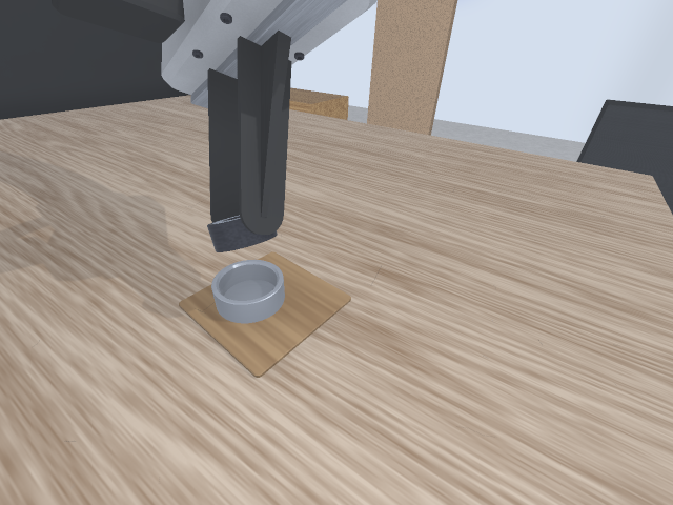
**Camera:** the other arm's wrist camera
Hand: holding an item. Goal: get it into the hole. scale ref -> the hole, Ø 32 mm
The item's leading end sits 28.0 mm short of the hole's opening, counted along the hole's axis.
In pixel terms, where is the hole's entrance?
x=248, y=279
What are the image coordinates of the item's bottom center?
x=247, y=242
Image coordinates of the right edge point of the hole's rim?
x=276, y=274
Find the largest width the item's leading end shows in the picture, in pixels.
64 px
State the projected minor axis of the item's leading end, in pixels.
9 px
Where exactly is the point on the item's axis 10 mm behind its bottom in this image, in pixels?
x=241, y=223
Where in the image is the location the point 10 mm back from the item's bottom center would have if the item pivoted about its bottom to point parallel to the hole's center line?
x=244, y=224
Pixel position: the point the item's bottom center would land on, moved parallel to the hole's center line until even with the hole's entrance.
x=253, y=284
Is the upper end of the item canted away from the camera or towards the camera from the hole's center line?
away
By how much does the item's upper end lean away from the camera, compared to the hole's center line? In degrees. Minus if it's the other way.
24
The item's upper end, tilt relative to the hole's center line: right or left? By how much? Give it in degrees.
left, 8 deg
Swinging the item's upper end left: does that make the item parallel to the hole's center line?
no
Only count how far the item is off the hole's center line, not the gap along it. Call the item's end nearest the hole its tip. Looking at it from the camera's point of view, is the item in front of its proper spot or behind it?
front
